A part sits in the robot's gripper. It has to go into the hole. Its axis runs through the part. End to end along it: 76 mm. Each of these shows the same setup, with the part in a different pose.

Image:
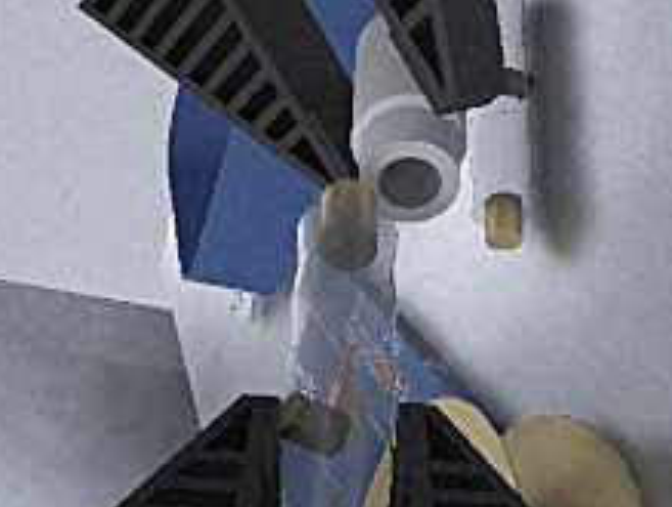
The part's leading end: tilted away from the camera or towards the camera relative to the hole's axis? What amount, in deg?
0 degrees

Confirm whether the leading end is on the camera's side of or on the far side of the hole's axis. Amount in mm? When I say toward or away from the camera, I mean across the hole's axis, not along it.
Camera's side, 1.6 mm

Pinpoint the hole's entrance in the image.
(409, 183)

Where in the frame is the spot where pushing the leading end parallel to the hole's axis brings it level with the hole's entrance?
(351, 174)

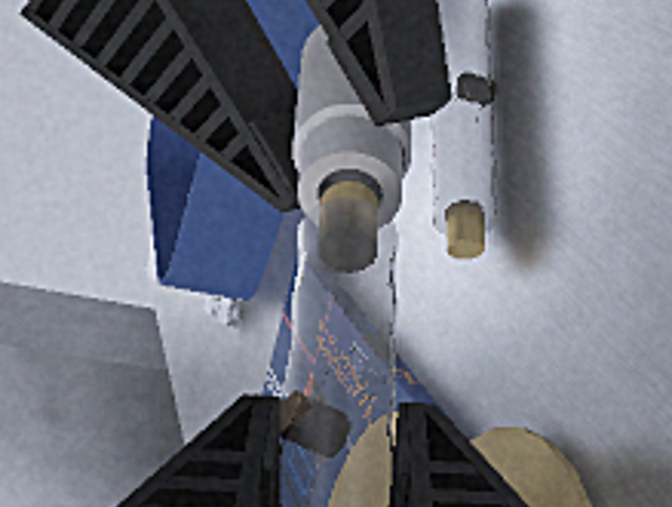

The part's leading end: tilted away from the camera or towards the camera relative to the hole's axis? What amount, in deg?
0 degrees

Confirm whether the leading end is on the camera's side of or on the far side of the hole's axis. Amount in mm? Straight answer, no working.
0.0 mm

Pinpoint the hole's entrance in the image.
(350, 195)

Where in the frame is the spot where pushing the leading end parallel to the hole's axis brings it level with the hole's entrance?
(350, 195)

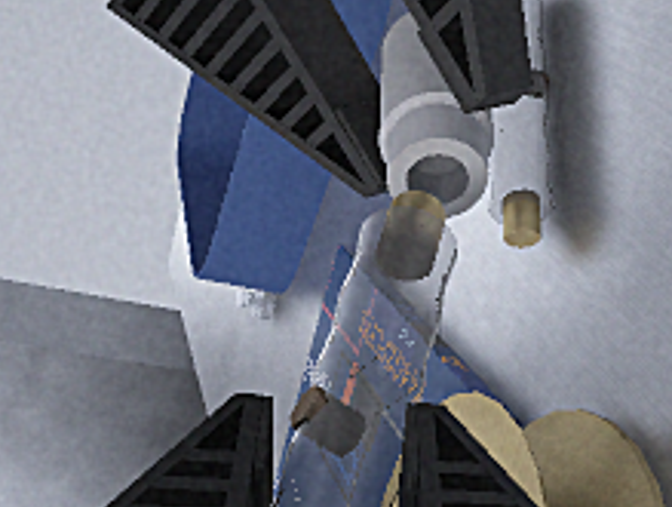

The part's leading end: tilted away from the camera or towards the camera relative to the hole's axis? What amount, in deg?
Away, 2 degrees

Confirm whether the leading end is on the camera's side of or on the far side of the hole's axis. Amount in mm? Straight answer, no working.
Camera's side, 2.1 mm

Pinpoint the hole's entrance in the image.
(437, 180)

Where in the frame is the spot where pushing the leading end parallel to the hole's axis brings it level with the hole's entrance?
(417, 171)

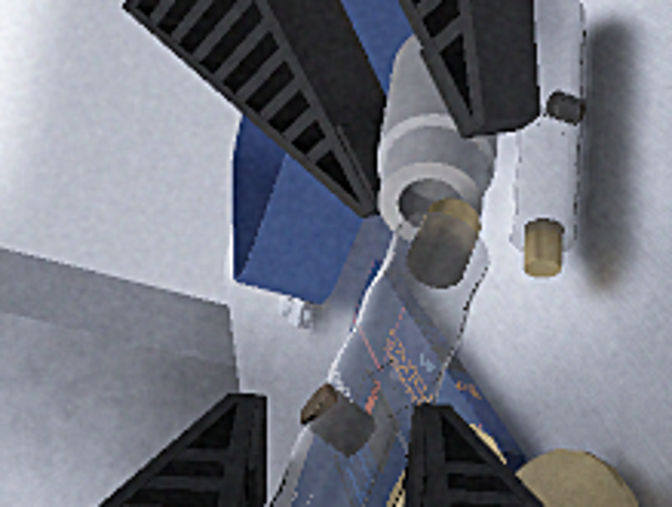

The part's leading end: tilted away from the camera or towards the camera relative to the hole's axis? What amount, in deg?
Away, 1 degree

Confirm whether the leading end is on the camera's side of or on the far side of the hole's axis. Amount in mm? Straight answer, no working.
Far side, 0.5 mm

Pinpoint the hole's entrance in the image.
(430, 205)

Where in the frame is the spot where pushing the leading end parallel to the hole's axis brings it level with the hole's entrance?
(455, 210)

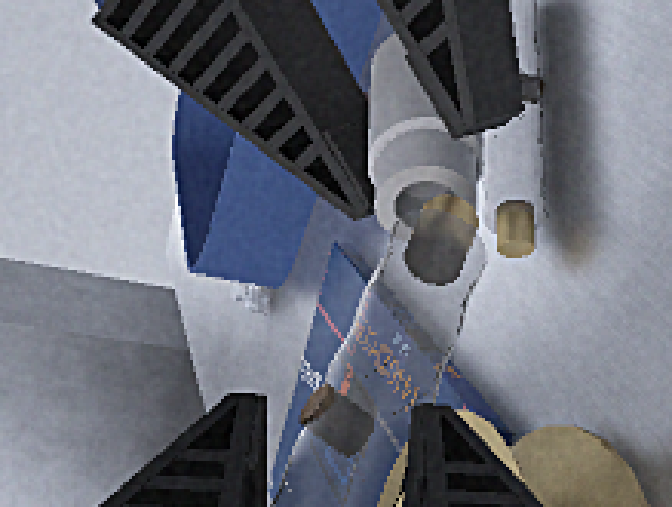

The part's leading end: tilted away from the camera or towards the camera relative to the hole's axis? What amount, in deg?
Away, 3 degrees

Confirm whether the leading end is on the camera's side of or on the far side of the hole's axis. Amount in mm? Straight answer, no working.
Camera's side, 2.8 mm

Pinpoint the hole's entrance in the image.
(425, 206)

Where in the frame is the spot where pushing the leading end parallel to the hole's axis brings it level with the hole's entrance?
(450, 192)

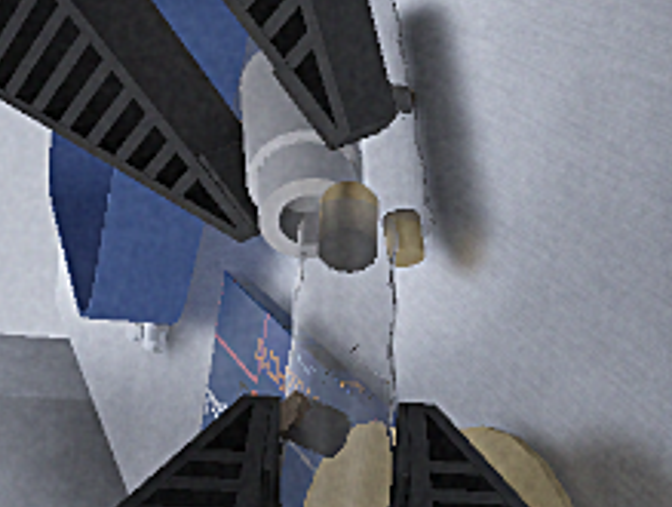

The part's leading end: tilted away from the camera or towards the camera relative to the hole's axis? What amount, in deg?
Away, 1 degree

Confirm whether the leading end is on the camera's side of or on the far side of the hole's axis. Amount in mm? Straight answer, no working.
Camera's side, 3.2 mm

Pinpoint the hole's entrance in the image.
(310, 220)

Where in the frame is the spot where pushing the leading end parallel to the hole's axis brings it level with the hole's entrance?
(349, 200)

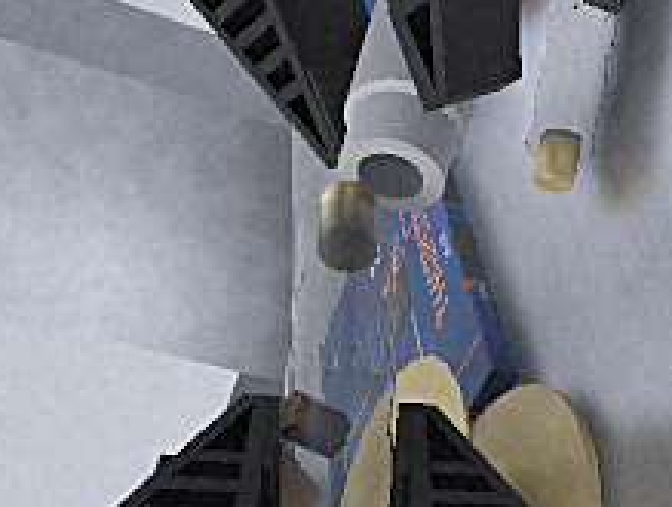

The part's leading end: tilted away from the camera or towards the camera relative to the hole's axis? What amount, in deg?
Away, 14 degrees

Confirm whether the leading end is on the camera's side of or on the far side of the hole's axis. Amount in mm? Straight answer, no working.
Far side, 7.7 mm

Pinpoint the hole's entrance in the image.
(390, 176)

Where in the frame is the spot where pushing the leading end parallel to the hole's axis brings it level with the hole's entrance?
(352, 195)

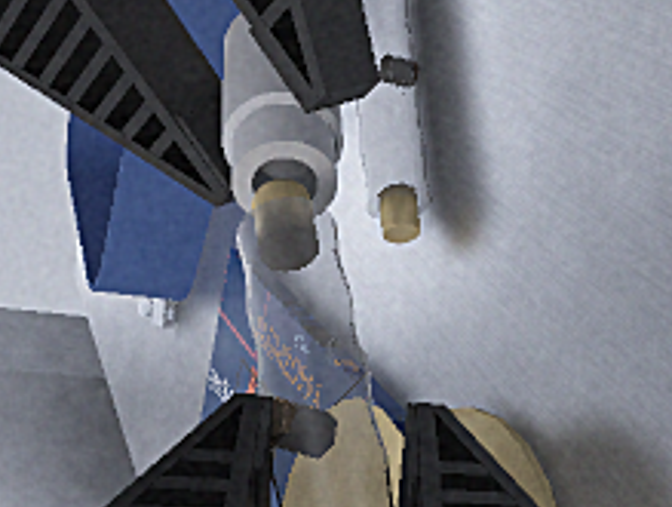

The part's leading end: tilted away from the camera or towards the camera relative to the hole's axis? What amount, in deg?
0 degrees

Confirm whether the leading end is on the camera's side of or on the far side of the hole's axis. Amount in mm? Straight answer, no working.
Far side, 1.3 mm

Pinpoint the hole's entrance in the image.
(284, 184)

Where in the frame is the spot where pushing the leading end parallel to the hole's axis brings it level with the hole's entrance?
(280, 191)
